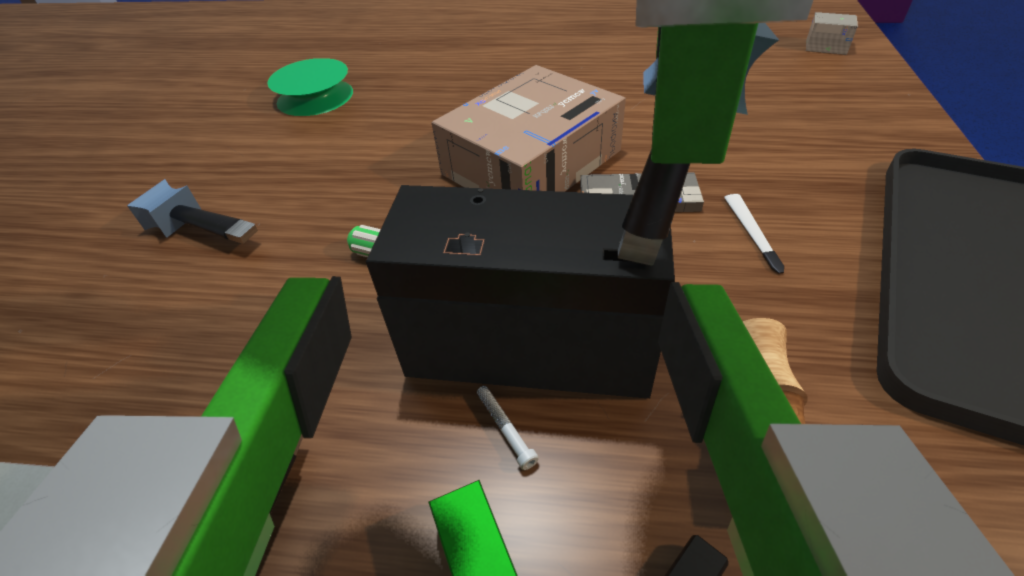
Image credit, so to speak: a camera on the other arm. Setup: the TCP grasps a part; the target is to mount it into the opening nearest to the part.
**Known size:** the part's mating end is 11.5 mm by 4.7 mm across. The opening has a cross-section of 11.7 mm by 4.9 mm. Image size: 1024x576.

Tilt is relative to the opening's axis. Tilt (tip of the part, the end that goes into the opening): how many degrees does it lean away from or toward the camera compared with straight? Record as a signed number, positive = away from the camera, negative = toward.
-10°
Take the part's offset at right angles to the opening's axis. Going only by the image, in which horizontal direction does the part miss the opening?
Rightward
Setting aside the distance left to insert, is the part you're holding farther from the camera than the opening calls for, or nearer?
Nearer
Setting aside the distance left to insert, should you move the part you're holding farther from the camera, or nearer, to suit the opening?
Farther
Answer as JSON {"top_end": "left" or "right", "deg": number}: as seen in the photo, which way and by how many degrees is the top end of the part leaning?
{"top_end": "right", "deg": 9}
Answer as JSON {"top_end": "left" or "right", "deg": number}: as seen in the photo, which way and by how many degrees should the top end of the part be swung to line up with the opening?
{"top_end": "left", "deg": 9}
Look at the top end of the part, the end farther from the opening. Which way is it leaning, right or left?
Right
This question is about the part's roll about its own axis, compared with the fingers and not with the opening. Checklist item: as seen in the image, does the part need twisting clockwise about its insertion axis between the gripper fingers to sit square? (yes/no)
No
